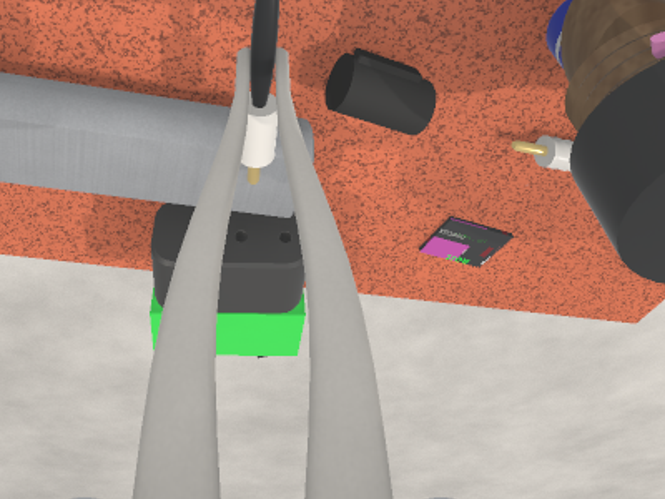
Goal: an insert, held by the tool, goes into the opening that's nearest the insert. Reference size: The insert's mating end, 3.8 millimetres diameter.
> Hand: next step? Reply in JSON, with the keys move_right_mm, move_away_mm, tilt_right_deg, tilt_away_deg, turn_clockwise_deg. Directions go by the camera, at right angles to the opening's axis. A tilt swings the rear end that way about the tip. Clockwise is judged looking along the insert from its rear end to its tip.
{"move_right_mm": -2.6, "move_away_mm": -0.1, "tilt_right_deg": 0, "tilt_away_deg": 0, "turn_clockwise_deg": 0}

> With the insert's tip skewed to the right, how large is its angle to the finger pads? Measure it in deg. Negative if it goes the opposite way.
-4

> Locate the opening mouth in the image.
[241, 236]

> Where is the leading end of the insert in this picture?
[253, 181]

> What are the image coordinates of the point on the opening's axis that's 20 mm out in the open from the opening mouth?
[243, 196]

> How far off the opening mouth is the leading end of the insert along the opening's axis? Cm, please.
2.73 cm

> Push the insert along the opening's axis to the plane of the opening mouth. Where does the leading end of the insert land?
[248, 236]

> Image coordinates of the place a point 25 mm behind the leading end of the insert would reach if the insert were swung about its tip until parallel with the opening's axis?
[257, 121]
